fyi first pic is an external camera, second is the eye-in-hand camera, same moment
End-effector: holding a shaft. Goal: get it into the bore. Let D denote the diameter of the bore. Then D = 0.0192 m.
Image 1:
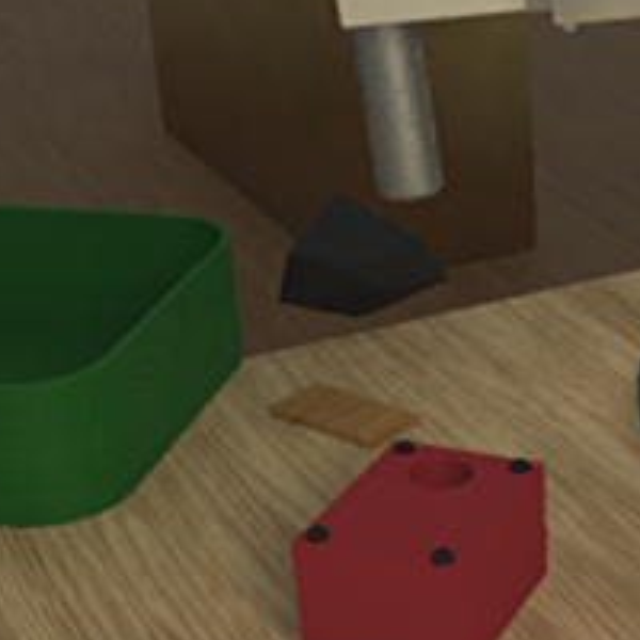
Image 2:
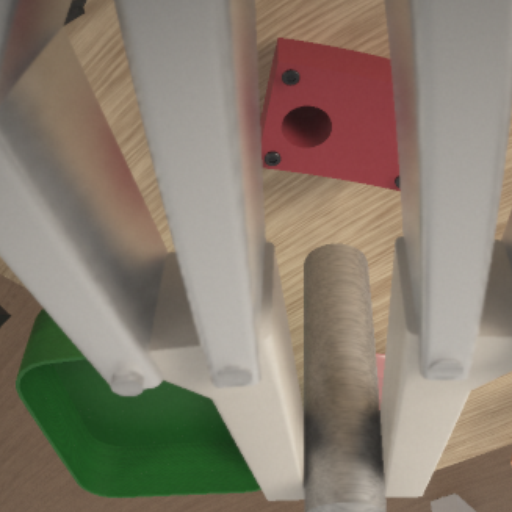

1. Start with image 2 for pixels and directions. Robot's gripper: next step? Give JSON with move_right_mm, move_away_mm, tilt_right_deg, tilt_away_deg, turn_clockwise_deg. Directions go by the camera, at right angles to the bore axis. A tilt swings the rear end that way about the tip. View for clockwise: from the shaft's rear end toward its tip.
{"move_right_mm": -3.6, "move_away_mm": -2.5, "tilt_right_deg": 3, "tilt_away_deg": -6, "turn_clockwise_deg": 0}
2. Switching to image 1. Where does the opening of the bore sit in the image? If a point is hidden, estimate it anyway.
[440, 473]
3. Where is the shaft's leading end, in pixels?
[411, 193]
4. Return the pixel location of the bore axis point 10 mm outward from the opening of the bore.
[438, 442]
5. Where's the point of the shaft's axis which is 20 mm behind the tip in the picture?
[399, 119]
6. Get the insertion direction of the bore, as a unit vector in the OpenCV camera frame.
[0.00, 0.88, 0.47]
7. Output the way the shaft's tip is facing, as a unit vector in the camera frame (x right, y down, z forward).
[0.11, 0.90, 0.41]
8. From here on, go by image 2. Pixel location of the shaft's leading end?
[335, 261]
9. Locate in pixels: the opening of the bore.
[306, 127]
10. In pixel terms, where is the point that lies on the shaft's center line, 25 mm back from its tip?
[338, 332]
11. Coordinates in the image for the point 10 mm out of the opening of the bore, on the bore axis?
[308, 137]
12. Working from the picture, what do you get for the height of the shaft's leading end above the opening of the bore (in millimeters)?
86
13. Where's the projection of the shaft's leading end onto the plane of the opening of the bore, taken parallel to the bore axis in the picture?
[317, 131]
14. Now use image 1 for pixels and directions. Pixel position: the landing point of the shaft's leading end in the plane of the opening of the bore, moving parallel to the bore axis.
[430, 479]
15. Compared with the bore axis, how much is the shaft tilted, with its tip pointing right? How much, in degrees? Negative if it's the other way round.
6
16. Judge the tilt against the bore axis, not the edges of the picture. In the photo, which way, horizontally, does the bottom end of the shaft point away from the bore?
Right
